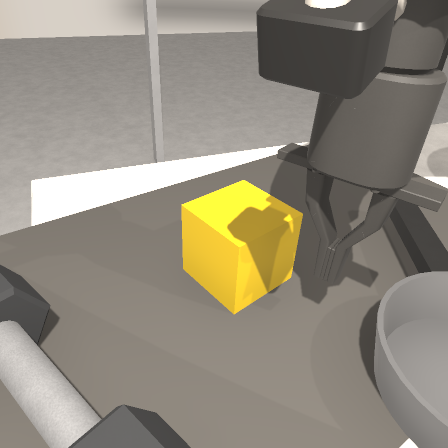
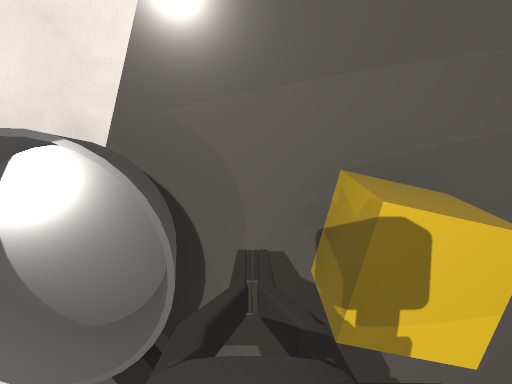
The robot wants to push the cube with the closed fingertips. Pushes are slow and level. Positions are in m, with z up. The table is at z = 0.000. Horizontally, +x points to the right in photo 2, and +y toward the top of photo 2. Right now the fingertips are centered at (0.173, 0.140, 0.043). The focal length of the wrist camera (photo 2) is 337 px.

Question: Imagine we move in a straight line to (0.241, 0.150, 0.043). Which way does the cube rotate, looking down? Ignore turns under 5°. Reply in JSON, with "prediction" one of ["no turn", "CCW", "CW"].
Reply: {"prediction": "CW"}
